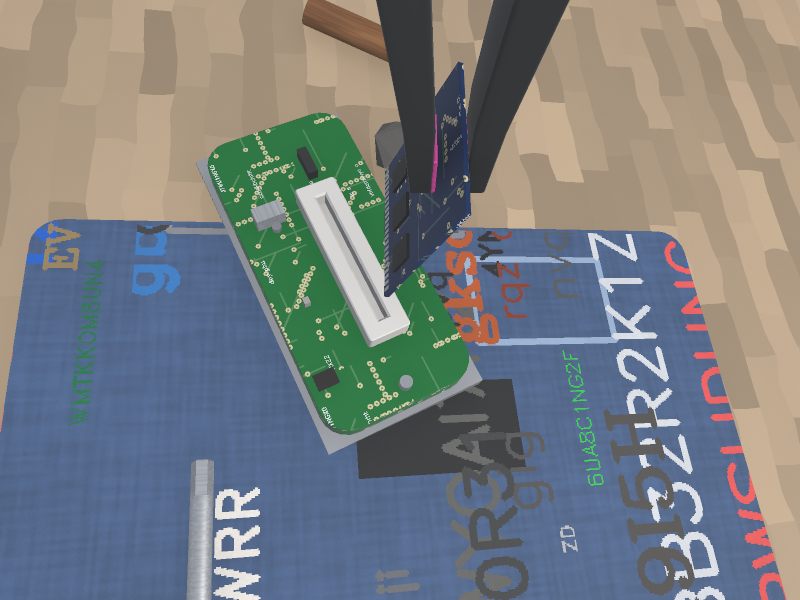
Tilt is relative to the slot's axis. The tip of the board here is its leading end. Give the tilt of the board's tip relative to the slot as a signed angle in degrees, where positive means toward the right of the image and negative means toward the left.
-15°

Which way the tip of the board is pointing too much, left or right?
It points too much to the left.

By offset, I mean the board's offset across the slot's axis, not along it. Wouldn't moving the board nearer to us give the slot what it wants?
Yes

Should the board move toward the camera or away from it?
toward

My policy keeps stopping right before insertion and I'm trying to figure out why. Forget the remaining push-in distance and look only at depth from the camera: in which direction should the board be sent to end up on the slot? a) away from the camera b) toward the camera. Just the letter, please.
b

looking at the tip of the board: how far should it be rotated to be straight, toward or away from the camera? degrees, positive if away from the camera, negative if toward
+2°

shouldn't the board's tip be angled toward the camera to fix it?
no

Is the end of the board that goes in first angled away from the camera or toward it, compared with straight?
toward

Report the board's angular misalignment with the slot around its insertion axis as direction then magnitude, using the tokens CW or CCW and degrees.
CW 27

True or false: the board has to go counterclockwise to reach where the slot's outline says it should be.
True.

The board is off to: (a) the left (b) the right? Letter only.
b
